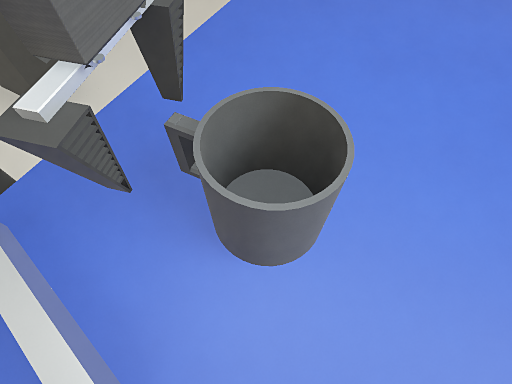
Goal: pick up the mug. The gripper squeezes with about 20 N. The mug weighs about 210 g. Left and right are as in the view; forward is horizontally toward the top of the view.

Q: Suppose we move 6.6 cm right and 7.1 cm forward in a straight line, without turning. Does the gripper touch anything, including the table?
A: Yes
